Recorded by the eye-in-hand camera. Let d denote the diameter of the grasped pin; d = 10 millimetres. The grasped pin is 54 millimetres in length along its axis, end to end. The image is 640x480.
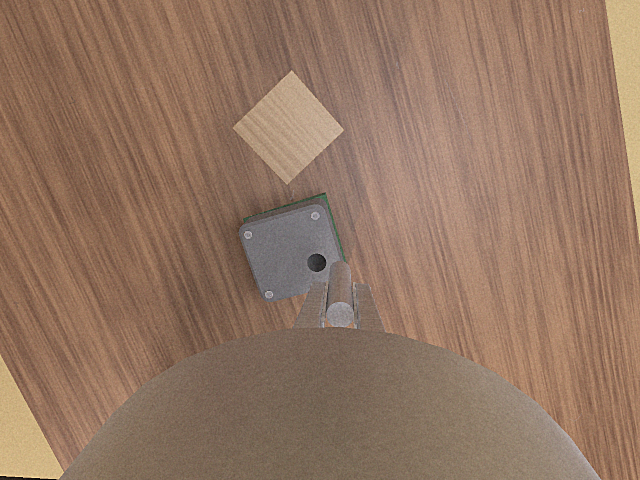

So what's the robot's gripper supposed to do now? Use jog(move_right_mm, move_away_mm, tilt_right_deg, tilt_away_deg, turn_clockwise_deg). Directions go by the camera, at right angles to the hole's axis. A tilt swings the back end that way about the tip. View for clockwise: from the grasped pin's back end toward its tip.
jog(-12.0, 5.8, -1, 2, 0)

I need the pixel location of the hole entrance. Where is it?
(316, 262)

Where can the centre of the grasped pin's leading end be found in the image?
(339, 270)

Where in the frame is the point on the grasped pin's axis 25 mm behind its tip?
(339, 288)

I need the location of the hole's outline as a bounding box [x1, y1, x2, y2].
[307, 253, 326, 271]

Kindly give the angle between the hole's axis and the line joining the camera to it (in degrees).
19

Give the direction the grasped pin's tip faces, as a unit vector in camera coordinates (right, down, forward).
[0.04, -0.23, 0.97]

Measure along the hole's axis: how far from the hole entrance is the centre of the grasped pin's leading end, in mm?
25.0 mm

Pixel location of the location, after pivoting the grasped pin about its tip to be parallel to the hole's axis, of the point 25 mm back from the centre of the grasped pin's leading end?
(339, 290)

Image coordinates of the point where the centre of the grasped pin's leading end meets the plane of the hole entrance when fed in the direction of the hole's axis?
(340, 255)
